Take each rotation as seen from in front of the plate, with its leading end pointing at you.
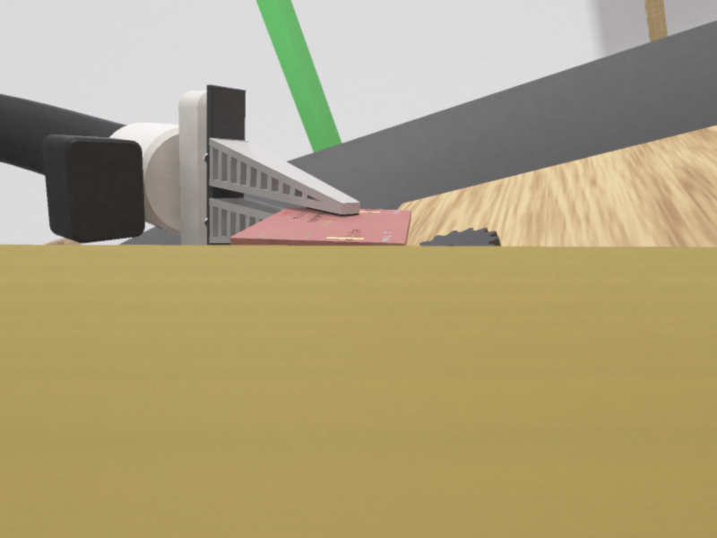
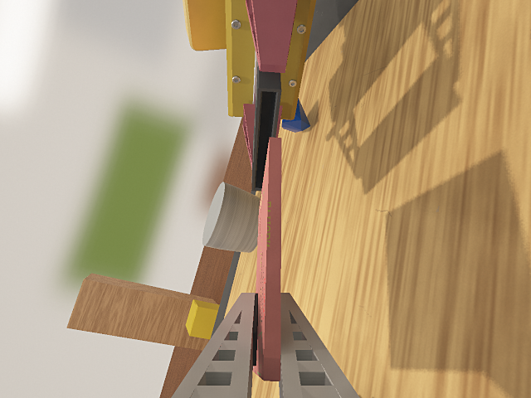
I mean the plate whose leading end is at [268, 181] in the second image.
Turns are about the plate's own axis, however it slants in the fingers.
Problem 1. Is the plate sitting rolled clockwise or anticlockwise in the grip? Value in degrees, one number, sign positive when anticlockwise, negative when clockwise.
4

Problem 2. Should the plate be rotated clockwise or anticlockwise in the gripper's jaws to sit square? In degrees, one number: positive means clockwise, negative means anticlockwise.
4
